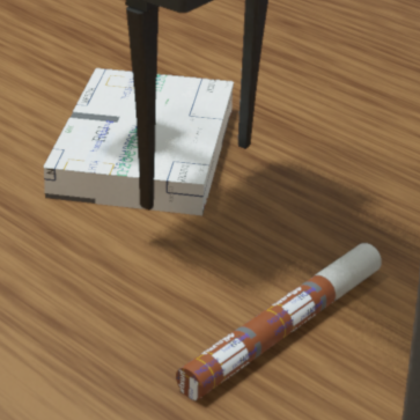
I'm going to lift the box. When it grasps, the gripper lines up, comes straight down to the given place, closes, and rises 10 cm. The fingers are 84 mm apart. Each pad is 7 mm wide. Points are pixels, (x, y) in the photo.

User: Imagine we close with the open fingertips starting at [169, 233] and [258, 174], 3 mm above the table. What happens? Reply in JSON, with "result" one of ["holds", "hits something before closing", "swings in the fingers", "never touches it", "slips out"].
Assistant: {"result": "slips out"}
